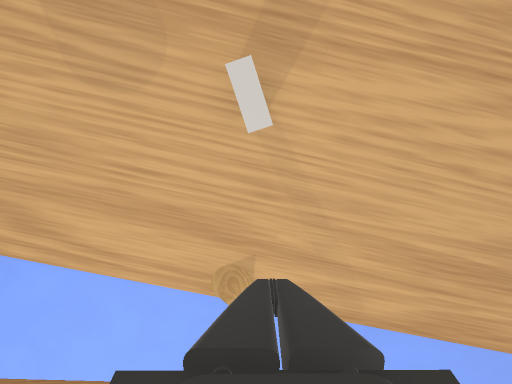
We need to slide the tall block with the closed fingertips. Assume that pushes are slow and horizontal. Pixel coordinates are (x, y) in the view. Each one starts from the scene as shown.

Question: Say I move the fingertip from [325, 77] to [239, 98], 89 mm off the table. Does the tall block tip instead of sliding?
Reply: Yes.

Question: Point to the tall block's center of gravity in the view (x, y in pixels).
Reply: [249, 93]

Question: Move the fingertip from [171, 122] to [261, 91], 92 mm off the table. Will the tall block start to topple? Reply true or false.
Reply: true
